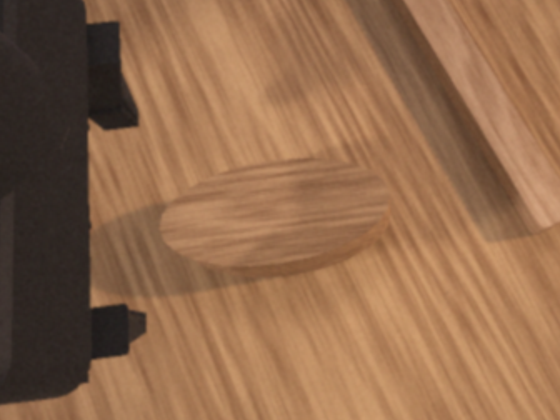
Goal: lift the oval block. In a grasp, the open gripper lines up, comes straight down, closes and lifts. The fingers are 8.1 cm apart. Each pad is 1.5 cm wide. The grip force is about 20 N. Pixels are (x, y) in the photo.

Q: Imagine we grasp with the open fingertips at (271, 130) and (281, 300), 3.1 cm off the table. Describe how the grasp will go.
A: It's held firmly, and lifts cleanly.
